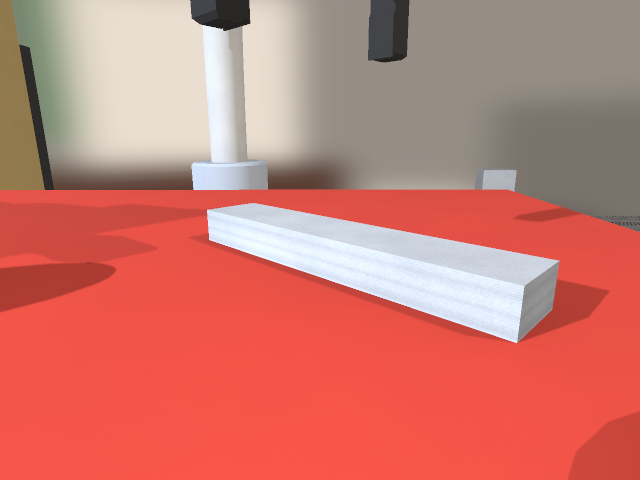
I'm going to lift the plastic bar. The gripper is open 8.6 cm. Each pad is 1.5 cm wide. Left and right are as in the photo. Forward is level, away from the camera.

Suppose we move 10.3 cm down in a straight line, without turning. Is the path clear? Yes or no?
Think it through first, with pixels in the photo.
Path of the gripper's tip: (321, 45) to (322, 276)
Height above the table: 8.8 cm to -1.5 cm
After 8.8 cm, a finger hits the table at (260, 272).
Answer: No
